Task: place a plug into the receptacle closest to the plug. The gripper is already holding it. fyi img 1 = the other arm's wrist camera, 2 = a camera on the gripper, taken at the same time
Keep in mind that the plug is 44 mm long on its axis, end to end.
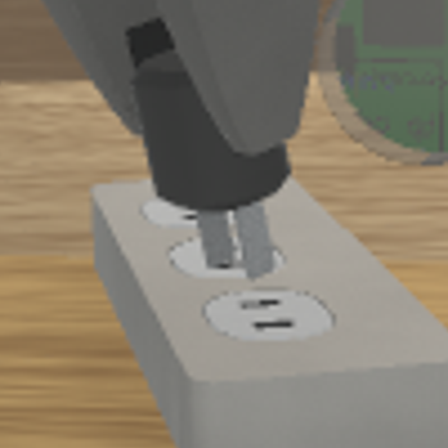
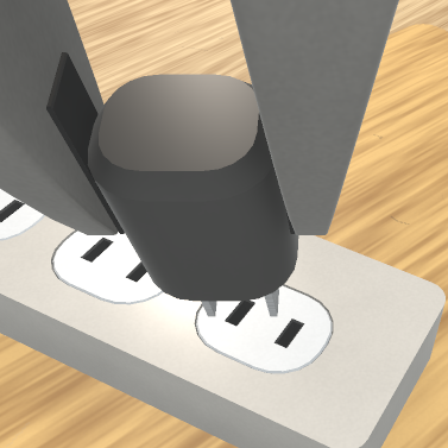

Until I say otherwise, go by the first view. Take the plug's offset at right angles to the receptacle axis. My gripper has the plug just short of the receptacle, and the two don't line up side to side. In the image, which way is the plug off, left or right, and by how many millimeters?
Left, 4.6 mm
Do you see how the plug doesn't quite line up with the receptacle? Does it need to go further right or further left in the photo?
It needs to go further right.
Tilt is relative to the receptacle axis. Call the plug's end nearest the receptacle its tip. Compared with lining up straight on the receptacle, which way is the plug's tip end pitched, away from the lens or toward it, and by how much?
Away from the lens, 3°
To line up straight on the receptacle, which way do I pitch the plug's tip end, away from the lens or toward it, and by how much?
Toward the lens, 3°
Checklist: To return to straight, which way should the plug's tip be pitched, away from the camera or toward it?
The tip should be pitched 3° toward the camera.
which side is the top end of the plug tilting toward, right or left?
left
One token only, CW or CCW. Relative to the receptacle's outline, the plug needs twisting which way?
CW
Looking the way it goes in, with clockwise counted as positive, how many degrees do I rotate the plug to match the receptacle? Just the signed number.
+26
